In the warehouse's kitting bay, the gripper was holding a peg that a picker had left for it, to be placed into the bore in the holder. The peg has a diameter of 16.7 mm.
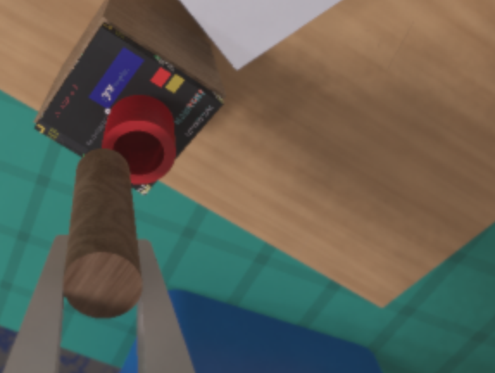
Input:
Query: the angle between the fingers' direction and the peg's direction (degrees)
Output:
23°

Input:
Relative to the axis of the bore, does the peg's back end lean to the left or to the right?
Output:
right

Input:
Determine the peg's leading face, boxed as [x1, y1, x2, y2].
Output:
[76, 148, 129, 196]

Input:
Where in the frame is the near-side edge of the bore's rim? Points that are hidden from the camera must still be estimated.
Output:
(141, 130)

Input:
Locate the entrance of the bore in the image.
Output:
(138, 153)

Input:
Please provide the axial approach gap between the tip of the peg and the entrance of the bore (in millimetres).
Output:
12.4 mm

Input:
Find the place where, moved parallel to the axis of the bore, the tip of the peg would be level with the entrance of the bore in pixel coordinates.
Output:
(106, 151)

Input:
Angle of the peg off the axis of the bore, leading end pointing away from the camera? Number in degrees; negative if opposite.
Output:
7

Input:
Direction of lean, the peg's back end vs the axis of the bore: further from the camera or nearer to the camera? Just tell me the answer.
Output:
nearer

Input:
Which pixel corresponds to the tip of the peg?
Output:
(102, 173)

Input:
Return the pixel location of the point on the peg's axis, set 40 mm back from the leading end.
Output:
(102, 256)

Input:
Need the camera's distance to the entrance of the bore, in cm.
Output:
15.8 cm

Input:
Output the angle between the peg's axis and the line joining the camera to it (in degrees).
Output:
28°
